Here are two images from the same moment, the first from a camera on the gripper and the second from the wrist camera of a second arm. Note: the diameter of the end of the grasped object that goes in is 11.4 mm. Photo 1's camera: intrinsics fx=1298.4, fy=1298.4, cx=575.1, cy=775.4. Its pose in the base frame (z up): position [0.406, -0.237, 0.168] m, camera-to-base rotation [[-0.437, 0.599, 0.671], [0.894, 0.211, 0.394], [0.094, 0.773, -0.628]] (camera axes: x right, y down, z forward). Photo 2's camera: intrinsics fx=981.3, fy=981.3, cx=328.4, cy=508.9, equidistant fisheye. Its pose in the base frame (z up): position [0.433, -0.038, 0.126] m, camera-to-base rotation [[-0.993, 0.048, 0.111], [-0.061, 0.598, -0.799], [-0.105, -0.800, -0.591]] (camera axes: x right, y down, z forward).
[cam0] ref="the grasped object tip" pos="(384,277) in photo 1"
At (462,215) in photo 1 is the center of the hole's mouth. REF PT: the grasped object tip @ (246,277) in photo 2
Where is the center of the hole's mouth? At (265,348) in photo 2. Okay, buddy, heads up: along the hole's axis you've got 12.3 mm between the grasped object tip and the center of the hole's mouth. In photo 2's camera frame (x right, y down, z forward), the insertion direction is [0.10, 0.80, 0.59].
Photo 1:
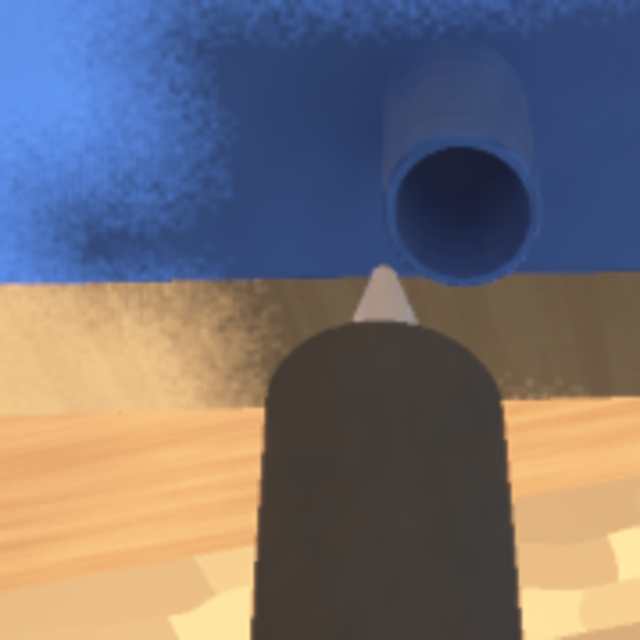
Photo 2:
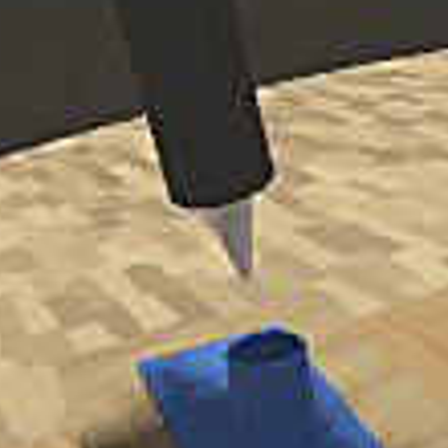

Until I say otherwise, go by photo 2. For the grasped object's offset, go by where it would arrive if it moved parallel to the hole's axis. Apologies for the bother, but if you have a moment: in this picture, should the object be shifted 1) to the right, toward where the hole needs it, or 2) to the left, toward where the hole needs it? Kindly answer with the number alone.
1
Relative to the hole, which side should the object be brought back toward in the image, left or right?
Right
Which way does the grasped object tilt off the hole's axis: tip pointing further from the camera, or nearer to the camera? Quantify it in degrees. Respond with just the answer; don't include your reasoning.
1.1 degrees further
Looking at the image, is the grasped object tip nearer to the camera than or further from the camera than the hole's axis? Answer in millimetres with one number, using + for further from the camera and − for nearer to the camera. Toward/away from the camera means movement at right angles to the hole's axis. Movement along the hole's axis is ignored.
7.7
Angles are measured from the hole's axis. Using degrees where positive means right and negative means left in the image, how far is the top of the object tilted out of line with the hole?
-5.4°
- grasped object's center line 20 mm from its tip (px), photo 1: (386,421)
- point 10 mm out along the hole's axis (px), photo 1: (466,267)
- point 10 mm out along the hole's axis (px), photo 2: (258,302)
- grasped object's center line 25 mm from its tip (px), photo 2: (215,160)
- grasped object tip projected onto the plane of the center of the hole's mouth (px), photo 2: (255,332)
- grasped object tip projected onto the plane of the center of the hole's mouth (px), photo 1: (384,212)
